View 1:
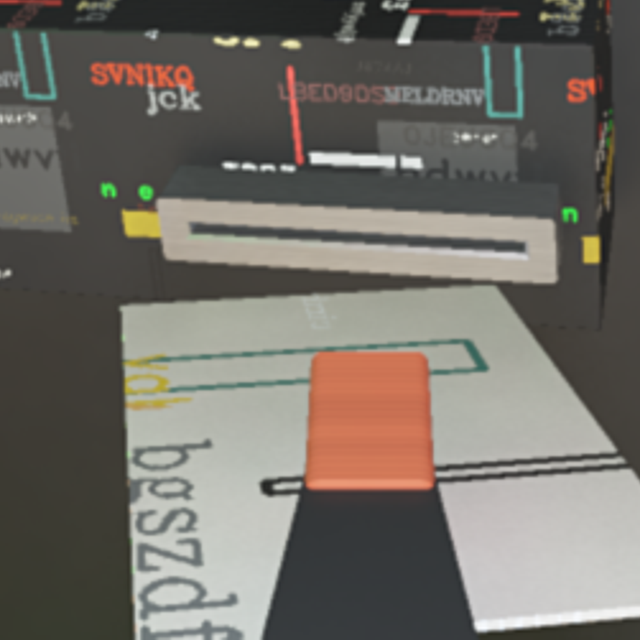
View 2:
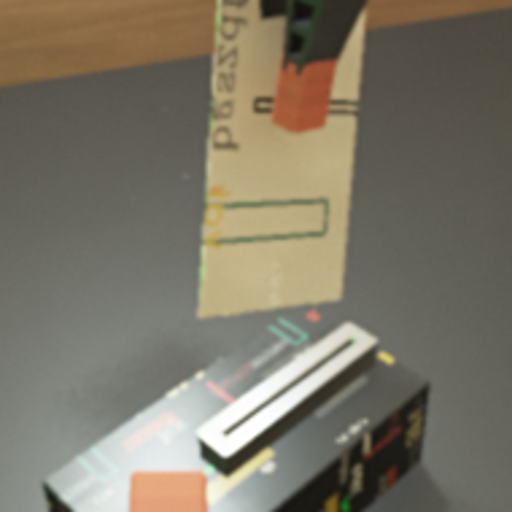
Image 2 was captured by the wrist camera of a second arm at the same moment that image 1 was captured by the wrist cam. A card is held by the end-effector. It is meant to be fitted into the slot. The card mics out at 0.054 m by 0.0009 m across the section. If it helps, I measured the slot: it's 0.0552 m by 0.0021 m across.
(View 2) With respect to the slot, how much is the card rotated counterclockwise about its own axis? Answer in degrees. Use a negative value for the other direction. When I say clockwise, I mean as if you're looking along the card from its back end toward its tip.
-4.5

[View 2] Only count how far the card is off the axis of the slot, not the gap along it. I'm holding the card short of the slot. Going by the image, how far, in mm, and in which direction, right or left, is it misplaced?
5.2 mm, left

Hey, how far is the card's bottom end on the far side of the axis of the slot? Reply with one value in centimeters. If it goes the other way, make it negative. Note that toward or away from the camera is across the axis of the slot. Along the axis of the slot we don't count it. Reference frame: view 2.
0.52

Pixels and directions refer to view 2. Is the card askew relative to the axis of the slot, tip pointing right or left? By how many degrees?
4.2 deg left

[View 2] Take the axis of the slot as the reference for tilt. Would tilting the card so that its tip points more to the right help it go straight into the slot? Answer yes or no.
yes

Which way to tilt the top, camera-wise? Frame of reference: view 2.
Toward the camera.

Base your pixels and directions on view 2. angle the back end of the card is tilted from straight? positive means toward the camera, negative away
-27.5°
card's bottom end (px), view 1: [311, 297]
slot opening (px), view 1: [352, 240]
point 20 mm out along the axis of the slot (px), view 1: [323, 318]
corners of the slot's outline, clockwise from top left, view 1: [189, 225], [522, 244], [523, 255], [190, 236]
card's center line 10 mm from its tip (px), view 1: [321, 322]
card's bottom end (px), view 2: [273, 308]
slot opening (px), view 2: [291, 384]
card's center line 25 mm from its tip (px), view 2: [279, 221]
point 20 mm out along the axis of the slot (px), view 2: [291, 333]
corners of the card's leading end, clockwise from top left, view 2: [202, 317], [335, 299], [337, 300], [204, 318]
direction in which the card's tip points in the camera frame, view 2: [-0.06, 0.99, 0.15]
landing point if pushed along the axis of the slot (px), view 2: [273, 371]
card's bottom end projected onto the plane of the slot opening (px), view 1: [349, 201]

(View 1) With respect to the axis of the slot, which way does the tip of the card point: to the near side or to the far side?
far side

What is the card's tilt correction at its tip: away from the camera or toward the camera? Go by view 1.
The tip needs 23.7° toward the camera.
